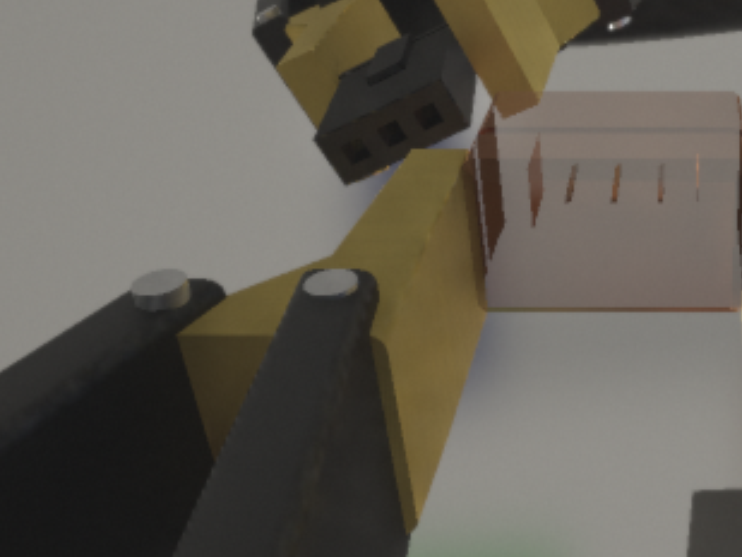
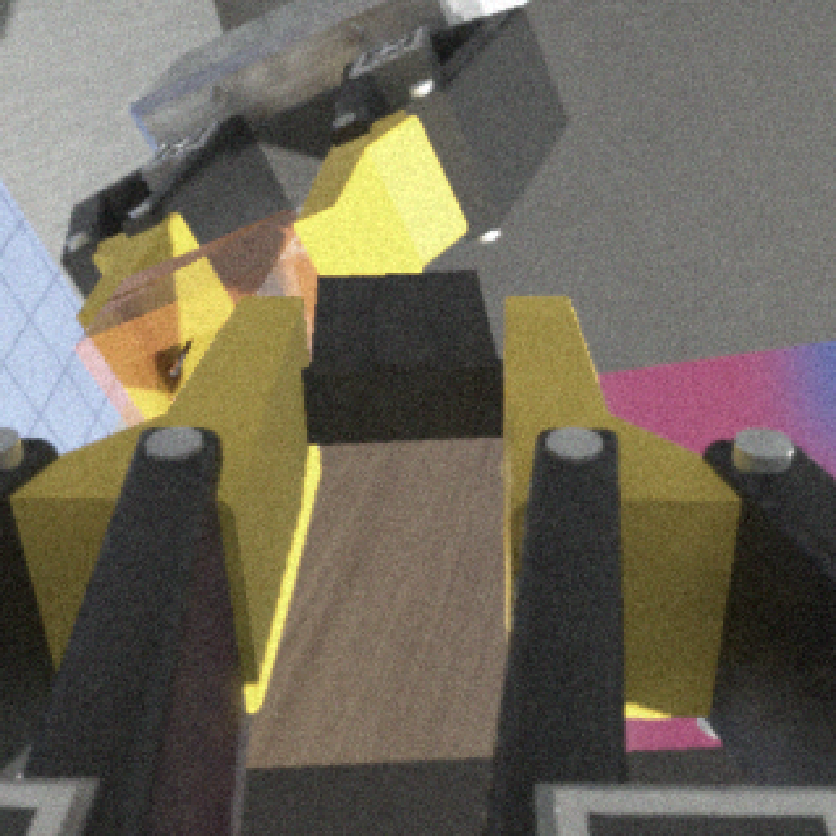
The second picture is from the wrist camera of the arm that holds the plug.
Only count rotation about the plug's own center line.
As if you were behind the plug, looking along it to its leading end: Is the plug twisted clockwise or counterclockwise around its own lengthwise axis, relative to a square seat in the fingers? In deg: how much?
0°
